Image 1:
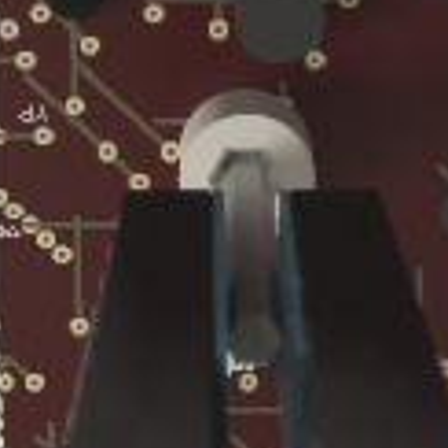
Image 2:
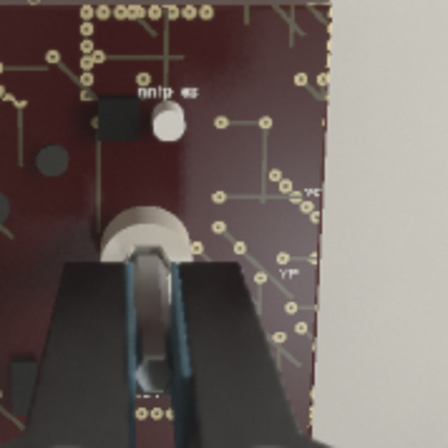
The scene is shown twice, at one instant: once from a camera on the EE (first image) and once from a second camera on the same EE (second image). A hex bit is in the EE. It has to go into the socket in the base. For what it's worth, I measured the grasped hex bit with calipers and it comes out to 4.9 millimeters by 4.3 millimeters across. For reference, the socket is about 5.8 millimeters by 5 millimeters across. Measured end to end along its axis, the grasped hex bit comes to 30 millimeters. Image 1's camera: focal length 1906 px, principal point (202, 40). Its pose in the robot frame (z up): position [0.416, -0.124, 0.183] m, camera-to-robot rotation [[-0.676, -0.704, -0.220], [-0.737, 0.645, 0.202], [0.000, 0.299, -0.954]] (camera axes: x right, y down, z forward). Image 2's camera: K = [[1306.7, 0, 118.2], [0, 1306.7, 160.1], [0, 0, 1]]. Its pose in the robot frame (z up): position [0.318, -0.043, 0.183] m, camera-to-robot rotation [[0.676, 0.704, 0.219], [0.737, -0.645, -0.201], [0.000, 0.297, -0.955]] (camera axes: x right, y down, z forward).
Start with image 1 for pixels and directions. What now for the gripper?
It's lined up and straight, so guide it straight in.
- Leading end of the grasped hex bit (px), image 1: (245, 186)
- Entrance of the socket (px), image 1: (246, 179)
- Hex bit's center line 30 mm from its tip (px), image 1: (254, 339)
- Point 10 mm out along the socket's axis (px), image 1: (249, 223)
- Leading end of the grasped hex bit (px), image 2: (148, 269)
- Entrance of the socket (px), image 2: (146, 267)
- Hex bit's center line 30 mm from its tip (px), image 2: (153, 373)
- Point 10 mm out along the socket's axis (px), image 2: (148, 297)
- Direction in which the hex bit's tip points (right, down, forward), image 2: [0.00, -0.30, 0.96]
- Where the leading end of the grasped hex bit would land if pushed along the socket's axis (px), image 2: (147, 266)
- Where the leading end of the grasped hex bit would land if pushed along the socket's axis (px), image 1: (245, 181)
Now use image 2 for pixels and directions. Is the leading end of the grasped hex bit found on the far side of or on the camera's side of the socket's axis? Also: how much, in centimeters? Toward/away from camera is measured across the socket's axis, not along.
Camera's side, 0.02 cm
